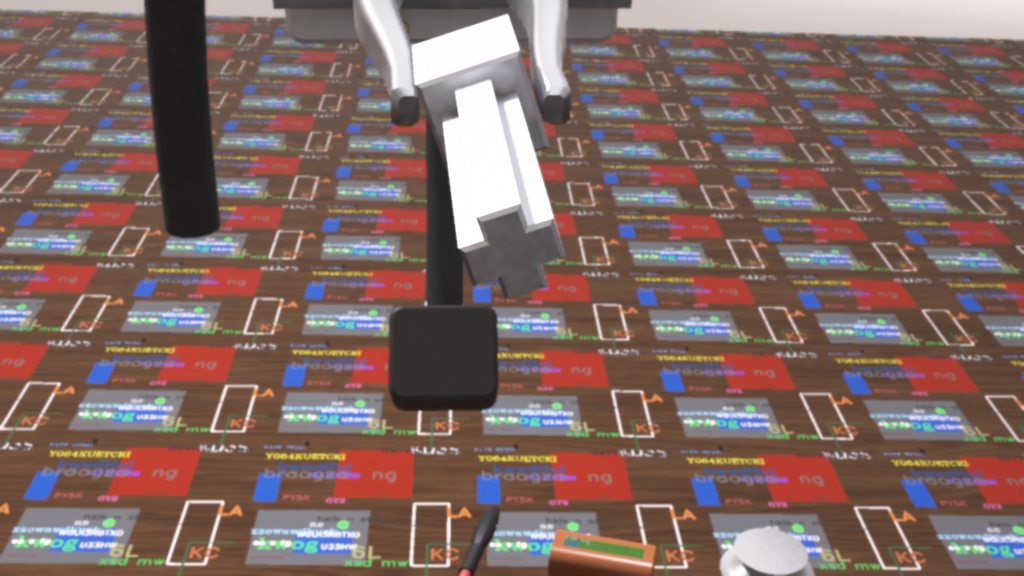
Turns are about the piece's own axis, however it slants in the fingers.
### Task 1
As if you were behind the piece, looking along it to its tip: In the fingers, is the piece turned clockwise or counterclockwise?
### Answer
clockwise

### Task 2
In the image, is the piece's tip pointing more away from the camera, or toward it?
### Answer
toward

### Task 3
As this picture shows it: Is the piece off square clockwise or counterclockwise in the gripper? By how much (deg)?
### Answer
counterclockwise, 18°
